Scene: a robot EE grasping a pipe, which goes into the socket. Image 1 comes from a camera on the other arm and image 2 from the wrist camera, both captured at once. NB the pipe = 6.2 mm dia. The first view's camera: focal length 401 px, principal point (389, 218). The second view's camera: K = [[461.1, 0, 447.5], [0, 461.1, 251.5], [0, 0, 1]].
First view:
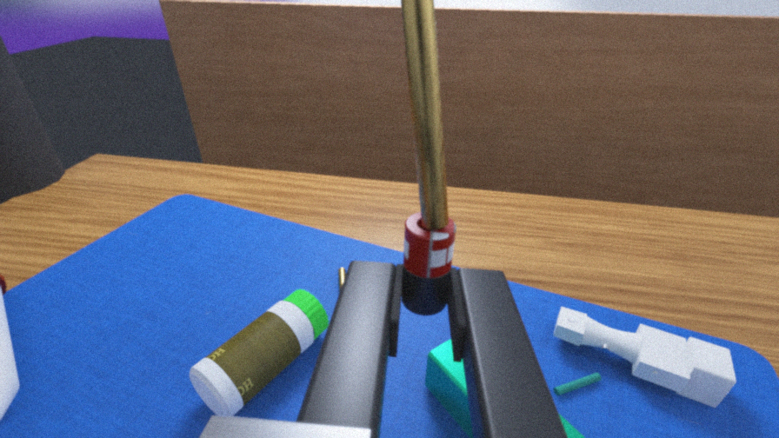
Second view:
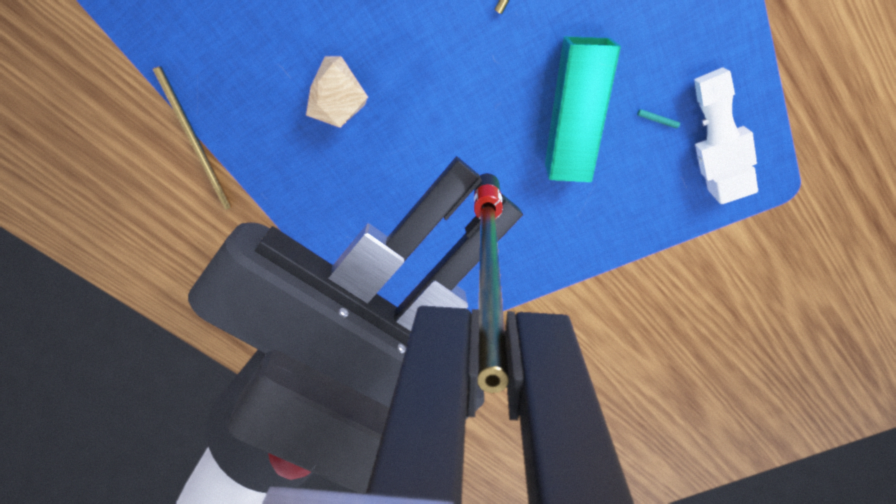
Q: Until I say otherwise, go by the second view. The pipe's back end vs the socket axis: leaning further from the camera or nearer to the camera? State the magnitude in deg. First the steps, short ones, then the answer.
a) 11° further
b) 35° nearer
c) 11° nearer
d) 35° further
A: Leading end at (487, 213)
50 mm back along its center line: (489, 259)
If it were straight, that would be at (491, 285)
The difference has a component of 24.9 px nearer to the camera
At about 2.52 px/mm, that's 24.9 / 2.52 = 9.9 mm
Its back end leans asin(9.9 / 50) = 11° that way, so its leading end points further from the camera
So: c

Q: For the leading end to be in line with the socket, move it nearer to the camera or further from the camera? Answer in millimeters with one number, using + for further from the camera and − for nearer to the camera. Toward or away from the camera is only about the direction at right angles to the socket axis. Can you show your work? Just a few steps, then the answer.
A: The second view: leading end at (487, 213), socket at (488, 209)
The first view: leading end at (435, 222), socket at (430, 223)
Let g be the gap along the axis, d the offset away from the second view's camera, and s the offset to the right in the second view
s ≈ -0.2 mm
In the second view it looks 1.9 mm out along the axis: 0.46 g + 0.89 d = 1.9
In the first view it looks 0.3 mm out along the axis: 0.85 g - 0.35 d + 0.4 s = 0.3
Solving: g = 1.1 mm, d = 1.6 mm
So: -1.6

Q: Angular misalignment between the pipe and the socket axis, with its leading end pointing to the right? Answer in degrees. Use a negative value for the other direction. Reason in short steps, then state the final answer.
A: Leading end at (487, 213)
50 mm back along its center line: (489, 259)
If it were straight, that would be at (491, 285)
The difference has a component of 1.0 px to the left
At about 3.1 px/mm, that's 1.0 / 3.1 = 0.3 mm
Its back end leans asin(0.3 / 50) = 0° that way
So: 0
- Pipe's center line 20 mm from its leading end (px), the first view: (428, 136)
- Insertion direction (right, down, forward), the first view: [-0.02, 0.85, 0.53]
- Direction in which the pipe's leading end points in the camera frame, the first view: [0.12, 0.91, 0.40]
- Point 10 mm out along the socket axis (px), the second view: (488, 220)
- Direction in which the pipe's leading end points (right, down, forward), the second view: [0.07, -0.37, 0.93]
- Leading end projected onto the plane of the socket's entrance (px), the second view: (487, 212)
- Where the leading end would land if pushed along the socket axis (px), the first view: (434, 226)
